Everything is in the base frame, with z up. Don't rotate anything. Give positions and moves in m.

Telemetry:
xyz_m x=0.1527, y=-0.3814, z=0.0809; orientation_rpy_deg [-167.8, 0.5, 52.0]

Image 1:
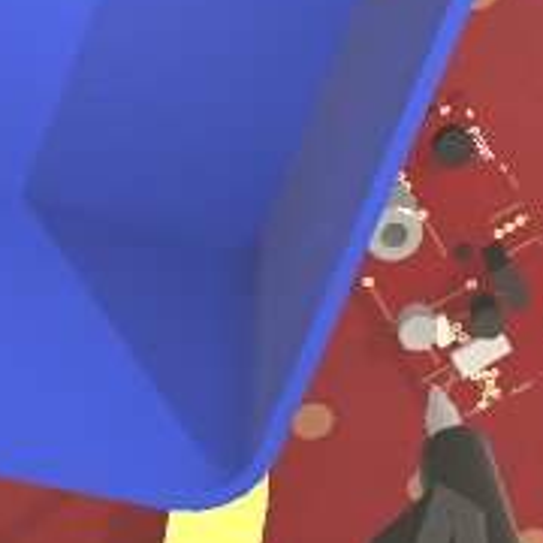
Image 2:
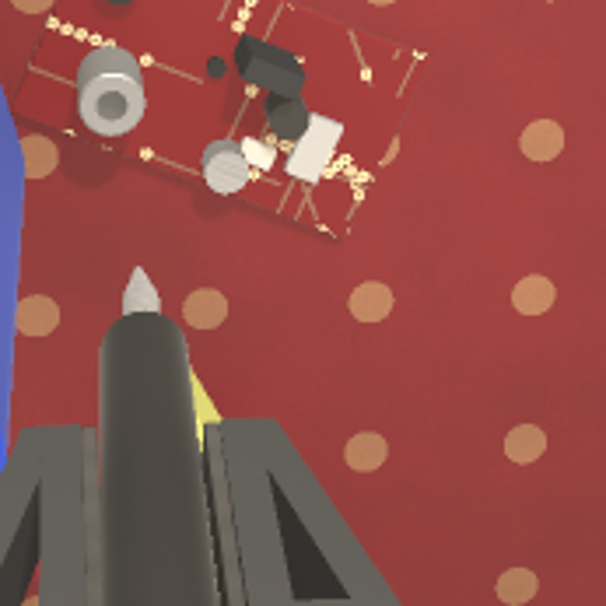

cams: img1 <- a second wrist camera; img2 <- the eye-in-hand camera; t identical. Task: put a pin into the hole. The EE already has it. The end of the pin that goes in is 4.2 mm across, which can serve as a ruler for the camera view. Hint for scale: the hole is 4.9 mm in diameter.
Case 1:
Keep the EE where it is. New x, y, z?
x=0.1527, y=-0.3814, z=0.0809
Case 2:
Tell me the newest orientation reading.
[-167.8, 0.5, 52.0]
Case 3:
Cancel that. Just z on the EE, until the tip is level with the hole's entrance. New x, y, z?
x=0.1527, y=-0.3814, z=0.0426
